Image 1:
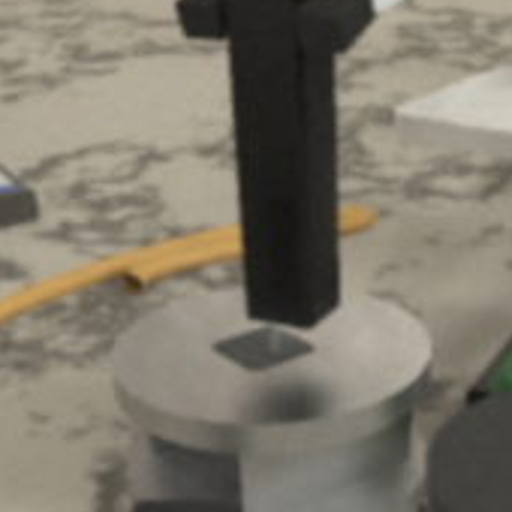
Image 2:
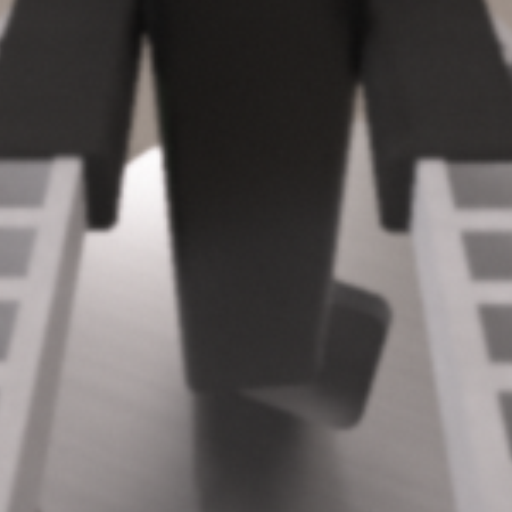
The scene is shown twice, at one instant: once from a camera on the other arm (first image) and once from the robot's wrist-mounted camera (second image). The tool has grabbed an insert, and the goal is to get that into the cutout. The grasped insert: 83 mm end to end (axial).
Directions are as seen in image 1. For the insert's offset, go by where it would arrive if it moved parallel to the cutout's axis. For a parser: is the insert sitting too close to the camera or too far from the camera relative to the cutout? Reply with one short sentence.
It is too close to the camera.
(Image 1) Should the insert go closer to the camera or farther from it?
Farther
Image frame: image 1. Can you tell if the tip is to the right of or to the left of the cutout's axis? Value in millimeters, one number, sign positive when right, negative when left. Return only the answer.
7.1
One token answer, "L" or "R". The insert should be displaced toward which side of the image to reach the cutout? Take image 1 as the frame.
L
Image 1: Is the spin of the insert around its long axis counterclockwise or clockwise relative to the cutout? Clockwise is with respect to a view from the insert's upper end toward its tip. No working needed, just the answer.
Counterclockwise
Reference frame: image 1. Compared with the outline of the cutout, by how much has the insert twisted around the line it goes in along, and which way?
Anticlockwise, 25°.
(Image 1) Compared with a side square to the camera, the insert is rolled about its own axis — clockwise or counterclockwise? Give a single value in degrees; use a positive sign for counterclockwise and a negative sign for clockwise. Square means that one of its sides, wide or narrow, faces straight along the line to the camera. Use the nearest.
-28
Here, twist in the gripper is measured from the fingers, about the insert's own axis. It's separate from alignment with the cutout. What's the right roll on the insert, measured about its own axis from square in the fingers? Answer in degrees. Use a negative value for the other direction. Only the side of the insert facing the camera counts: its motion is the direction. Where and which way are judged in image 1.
5
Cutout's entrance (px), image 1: (262, 347)
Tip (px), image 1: (293, 310)
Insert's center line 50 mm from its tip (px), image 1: (282, 61)
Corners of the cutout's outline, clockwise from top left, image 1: (205, 346), (271, 323), (320, 349), (253, 373)
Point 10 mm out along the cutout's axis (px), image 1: (260, 304)
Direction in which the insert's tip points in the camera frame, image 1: [0.02, 0.83, 0.56]
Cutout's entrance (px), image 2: (309, 341)
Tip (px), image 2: (248, 321)
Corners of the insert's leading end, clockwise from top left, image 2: (178, 263), (307, 253), (323, 383), (184, 394)
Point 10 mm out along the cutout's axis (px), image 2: (312, 308)
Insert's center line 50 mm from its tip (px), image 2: (249, 81)
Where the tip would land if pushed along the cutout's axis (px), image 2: (248, 352)
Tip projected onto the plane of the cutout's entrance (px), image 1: (295, 352)
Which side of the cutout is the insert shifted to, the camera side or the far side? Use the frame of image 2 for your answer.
The camera side, 2.0 mm.
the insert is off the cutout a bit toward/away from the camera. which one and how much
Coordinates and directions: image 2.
toward, 2.0 mm
